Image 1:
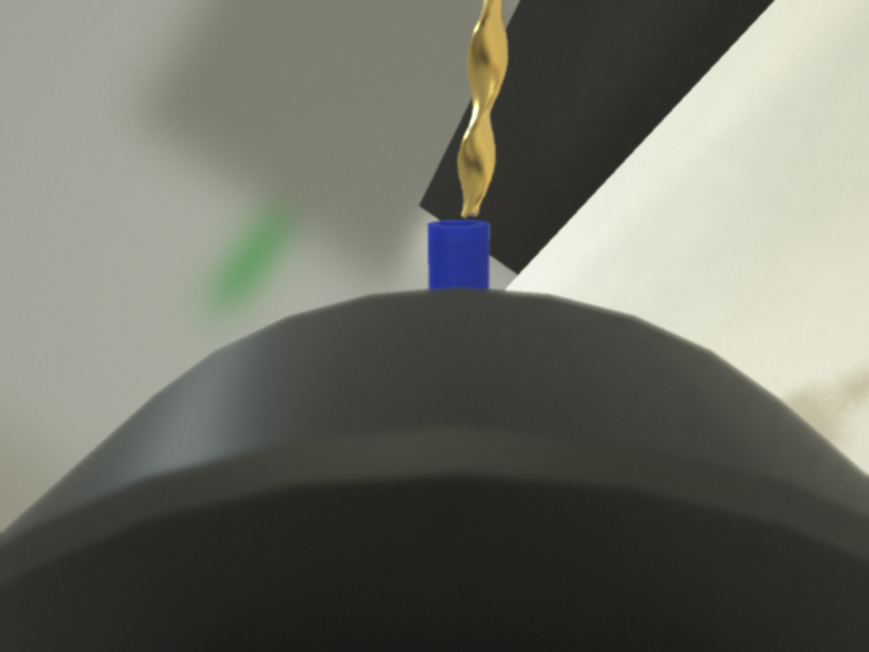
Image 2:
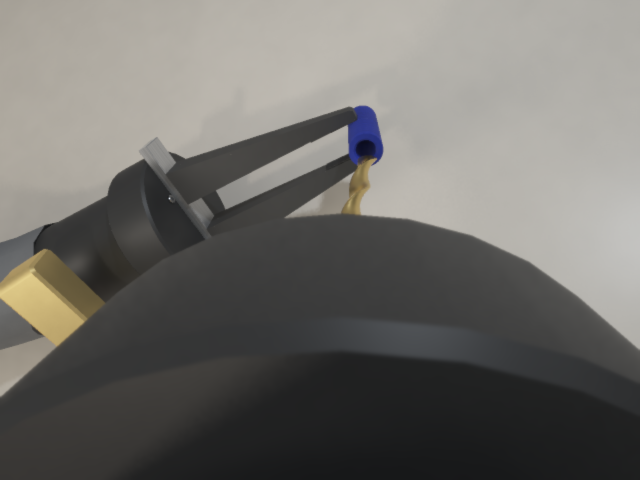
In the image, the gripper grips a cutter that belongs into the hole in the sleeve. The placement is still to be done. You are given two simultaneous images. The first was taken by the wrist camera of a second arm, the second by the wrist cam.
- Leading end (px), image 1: [470, 212]
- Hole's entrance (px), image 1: [458, 223]
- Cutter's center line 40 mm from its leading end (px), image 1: [488, 48]
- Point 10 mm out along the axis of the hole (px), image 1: [458, 185]
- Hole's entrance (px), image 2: [365, 150]
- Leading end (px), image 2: [367, 159]
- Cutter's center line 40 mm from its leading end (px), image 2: [353, 210]
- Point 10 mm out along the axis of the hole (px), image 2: [366, 157]
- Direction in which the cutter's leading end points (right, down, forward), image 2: [0.22, -0.66, 0.72]
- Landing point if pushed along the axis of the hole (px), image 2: [366, 157]
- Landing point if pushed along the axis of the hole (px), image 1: [470, 223]

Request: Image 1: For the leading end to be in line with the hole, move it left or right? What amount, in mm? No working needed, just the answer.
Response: Left, 3.2 mm

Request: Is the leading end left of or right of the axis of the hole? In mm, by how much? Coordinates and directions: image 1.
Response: Right, 3.2 mm

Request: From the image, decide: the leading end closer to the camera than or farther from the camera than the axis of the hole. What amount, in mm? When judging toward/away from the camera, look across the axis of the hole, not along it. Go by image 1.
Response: Closer, 1.0 mm

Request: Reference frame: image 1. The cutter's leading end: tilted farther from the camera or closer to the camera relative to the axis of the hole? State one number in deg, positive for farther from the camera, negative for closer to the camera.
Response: +15

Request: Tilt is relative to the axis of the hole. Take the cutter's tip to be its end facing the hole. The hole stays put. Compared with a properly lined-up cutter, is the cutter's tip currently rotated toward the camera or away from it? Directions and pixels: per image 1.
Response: The tip is rotated 15° away from the camera.

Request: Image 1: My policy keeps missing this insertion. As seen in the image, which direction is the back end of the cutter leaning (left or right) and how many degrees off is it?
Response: Right, 6 degrees

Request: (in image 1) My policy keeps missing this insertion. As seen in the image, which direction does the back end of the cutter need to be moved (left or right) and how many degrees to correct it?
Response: Left, 6 degrees
